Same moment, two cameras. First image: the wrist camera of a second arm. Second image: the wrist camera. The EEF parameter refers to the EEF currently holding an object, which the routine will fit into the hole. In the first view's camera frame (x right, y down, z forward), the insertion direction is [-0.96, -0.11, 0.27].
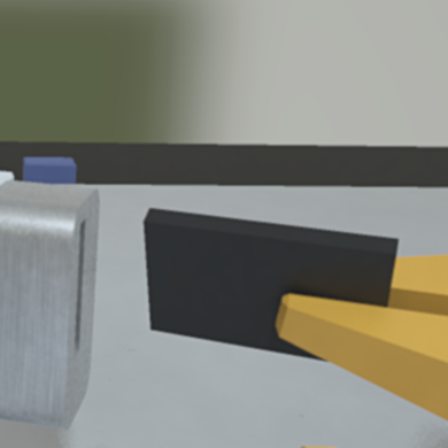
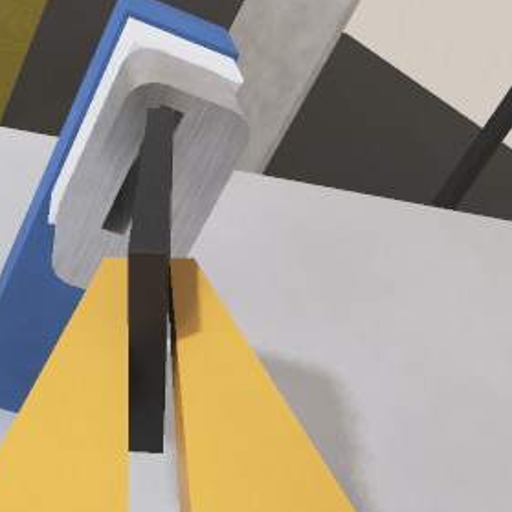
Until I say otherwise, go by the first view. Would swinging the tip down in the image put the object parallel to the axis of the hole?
yes
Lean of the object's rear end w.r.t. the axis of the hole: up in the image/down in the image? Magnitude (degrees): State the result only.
down, 2 degrees
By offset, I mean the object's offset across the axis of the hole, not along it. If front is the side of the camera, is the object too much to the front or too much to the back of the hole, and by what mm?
Too much to the front, 2.3 mm.
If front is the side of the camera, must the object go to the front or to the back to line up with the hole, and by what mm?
To the back, 2.3 mm.
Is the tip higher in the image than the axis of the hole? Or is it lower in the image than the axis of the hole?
higher
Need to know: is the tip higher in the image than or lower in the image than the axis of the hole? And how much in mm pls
higher, 7.5 mm
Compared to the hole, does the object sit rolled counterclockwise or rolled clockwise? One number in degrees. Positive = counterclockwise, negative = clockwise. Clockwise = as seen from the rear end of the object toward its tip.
23
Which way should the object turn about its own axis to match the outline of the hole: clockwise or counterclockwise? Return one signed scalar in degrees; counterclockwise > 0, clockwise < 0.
-23
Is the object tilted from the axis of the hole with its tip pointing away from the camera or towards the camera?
away
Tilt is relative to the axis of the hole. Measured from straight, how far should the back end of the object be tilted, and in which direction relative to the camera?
7°, away from the camera
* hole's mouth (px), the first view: [79, 290]
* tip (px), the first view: [149, 271]
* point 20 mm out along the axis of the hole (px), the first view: [149, 298]
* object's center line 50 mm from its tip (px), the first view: [340, 300]
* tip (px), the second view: [159, 185]
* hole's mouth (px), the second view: [141, 172]
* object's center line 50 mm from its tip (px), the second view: [149, 315]
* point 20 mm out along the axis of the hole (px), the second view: [145, 212]
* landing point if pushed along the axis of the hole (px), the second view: [154, 149]
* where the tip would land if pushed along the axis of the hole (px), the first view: [81, 263]
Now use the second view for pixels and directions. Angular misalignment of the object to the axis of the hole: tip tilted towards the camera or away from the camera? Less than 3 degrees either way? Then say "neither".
away
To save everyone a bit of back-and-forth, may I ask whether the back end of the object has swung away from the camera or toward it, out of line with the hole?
Toward
